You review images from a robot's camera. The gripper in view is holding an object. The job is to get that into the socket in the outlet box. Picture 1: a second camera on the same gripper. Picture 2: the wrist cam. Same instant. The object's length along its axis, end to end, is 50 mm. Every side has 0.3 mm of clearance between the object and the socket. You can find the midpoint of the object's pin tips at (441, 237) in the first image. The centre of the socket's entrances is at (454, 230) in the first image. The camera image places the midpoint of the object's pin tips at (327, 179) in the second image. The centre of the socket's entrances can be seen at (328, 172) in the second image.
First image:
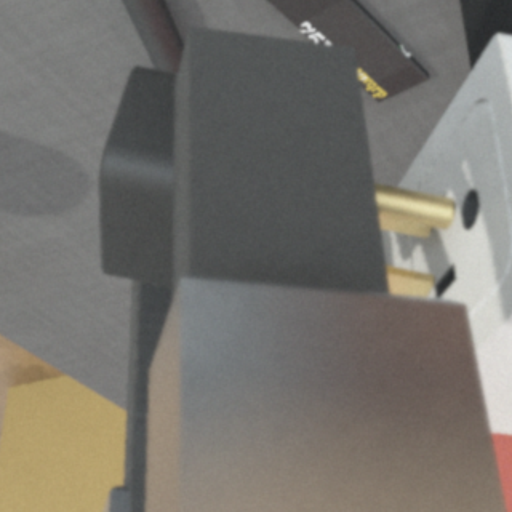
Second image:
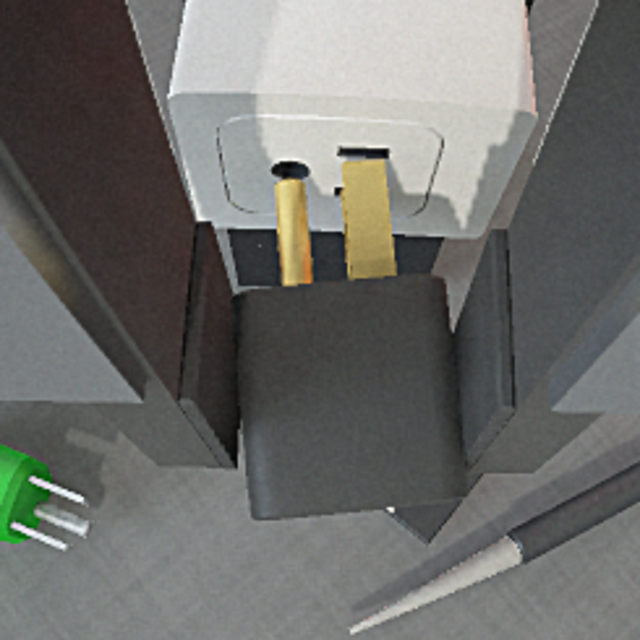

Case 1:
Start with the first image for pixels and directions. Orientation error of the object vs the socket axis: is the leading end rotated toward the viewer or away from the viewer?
Toward

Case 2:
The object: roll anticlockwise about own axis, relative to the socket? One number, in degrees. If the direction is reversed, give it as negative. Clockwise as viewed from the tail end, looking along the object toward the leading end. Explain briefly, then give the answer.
Across its leading end, its midline runs from (439, 276) to (443, 200)
Matched to the socket, that would run from (438, 277) to (443, 199)
So it's rolled about 2° anticlockwise
Answer: +2

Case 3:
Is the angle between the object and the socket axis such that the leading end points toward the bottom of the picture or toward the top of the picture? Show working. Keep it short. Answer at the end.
Leading end at (441, 237)
50 mm back along its center line: (118, 172)
If it were straight, that would be at (111, 192)
The difference has a component of 20.9 px toward the top of the picture
At about 6.7 px/mm, that's 20.9 / 6.7 = 3.1 mm
Its tail end leans asin(3.1 / 50) = 4° that way, so its leading end points toward the bottom of the picture
Answer: Down

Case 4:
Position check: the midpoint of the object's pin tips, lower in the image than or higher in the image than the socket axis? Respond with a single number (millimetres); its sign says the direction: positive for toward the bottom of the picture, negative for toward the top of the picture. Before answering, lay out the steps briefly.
Leading end at (441, 237), socket at (454, 230)
Gap along the axis ≈ 2.2 mm
Pushed straight in, it lands at (455, 239)
Its miss has a component of 8.8 px toward the bottom of the picture
Scale that way ≈ 6.6 px/mm
Offset = 8.8 / 6.6 = 1.3 mm
Answer: +1.3
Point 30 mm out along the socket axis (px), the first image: (261, 203)
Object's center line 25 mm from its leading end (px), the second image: (342, 337)
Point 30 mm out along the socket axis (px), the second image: (320, 352)
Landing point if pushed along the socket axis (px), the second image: (328, 166)
